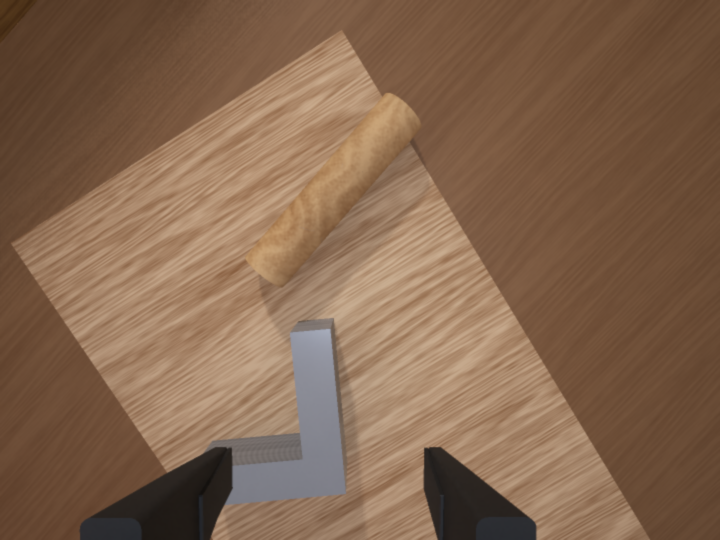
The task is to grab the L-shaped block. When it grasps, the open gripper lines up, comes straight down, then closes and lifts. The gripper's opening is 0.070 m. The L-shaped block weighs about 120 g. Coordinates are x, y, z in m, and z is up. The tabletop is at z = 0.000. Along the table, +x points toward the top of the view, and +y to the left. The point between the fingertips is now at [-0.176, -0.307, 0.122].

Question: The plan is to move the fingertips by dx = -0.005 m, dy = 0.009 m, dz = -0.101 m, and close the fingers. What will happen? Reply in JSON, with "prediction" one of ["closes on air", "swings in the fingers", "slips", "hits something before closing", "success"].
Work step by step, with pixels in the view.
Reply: Open fingertips: [268, 385] and [381, 385]
Their height above the table: 0.020 m
Way in: clear.
The fingers overlap it by 0.015 m from their tips.
Width at the pads: 0.023 m
Once gripped, the pads press on it head-on.
Weight: about 120 g
Center of mass: [295, 428], 0.032 m horizontally from the middle of where it's gripped
The pads can hold that.
Answer: {"prediction": "success"}
